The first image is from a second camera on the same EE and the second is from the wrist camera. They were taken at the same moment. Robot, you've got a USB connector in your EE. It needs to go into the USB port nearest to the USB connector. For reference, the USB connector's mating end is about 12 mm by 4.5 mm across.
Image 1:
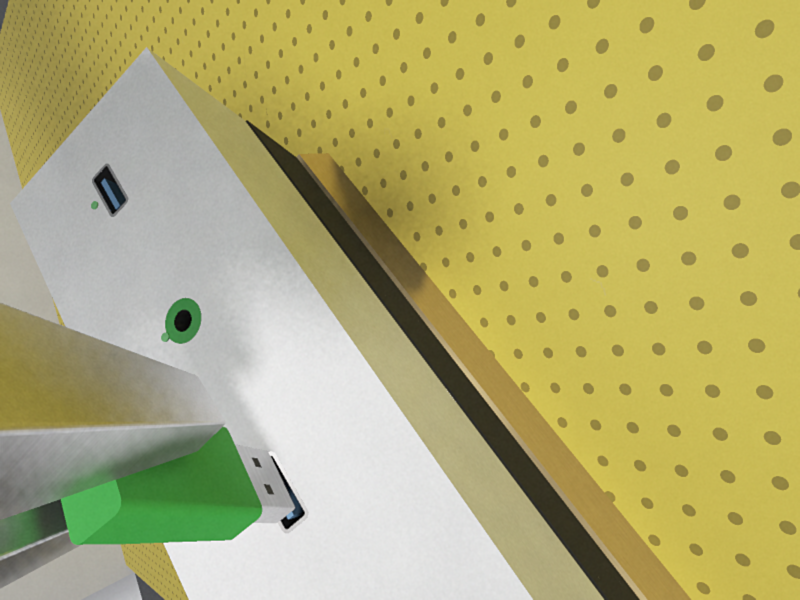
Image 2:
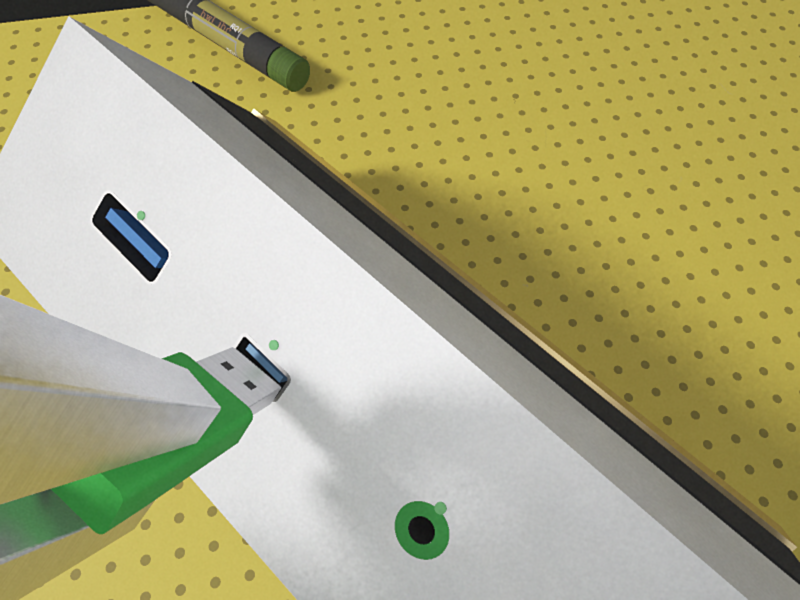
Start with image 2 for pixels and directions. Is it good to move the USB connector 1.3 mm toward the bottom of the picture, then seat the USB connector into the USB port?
Not yet. That move goes the wrong way. Tilt the USB connector's rear end 11° toward the top of the picture, pivoting on its tip. Move the USB connector 1.3 mm toward the top of the picture. Then guide it straight in.
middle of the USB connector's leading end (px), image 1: (272, 486)
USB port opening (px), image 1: (278, 491)
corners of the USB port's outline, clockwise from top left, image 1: (252, 470), (271, 453), (306, 514), (286, 531)
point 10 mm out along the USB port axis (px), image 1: (242, 500)
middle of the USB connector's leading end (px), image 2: (251, 375)
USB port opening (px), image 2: (259, 367)
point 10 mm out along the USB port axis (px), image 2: (223, 372)
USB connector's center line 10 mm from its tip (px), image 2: (217, 393)
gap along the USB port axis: 2.3 mm
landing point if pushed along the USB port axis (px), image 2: (259, 373)
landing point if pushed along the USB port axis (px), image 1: (280, 484)
